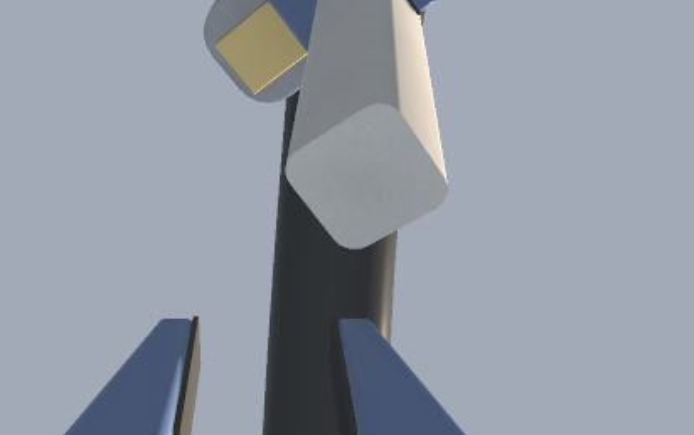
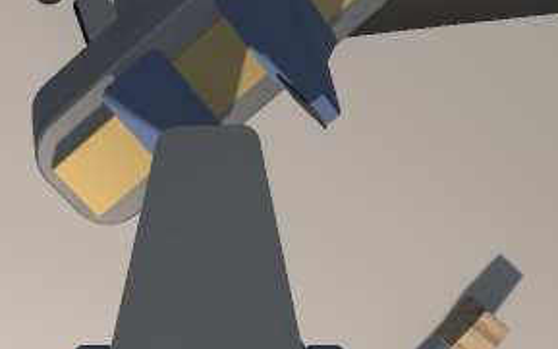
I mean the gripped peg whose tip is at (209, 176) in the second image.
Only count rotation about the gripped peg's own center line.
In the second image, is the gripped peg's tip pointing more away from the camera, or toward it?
Away
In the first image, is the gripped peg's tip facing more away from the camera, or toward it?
Toward
